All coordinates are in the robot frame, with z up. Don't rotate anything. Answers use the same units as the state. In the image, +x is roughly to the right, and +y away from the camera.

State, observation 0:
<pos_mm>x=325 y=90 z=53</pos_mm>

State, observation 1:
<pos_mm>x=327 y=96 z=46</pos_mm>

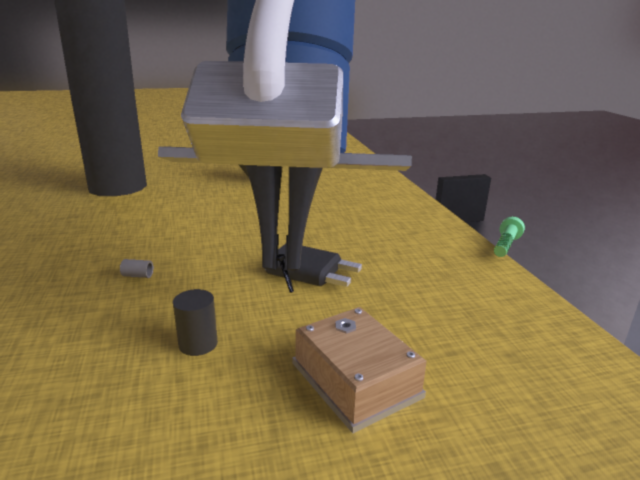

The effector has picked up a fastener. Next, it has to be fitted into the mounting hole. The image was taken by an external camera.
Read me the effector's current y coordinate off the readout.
96 mm

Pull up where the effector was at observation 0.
x=325 y=90 z=53
